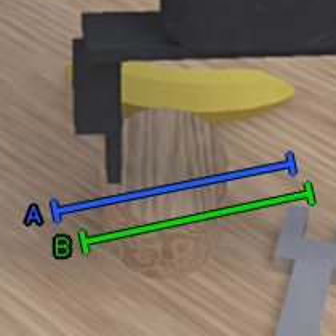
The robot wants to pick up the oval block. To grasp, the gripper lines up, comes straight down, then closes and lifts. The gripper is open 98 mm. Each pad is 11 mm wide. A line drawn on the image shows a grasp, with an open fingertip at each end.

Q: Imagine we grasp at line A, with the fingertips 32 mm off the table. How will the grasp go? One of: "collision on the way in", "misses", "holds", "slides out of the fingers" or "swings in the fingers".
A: misses
